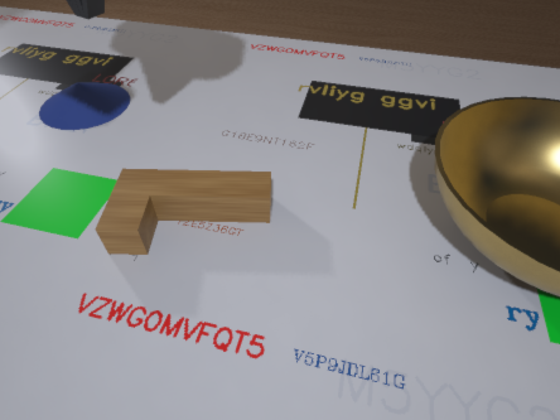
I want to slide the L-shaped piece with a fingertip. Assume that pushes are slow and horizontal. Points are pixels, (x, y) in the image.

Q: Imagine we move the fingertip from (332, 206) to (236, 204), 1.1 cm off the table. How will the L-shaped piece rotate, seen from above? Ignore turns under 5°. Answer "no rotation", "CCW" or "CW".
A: no rotation
